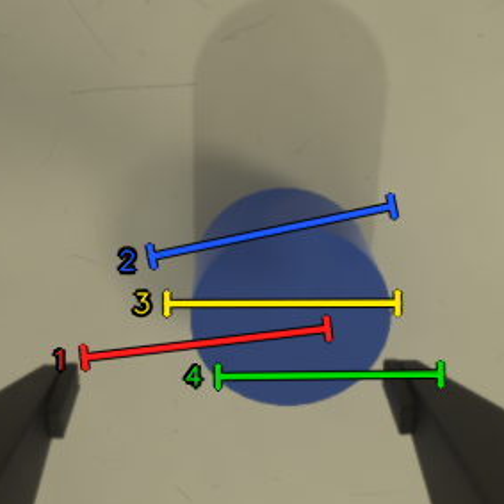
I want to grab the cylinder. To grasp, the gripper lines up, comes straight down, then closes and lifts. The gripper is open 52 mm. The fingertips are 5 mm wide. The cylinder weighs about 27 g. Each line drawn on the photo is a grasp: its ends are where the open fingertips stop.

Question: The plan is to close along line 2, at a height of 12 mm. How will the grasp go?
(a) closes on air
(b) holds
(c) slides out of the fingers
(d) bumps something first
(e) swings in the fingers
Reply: c
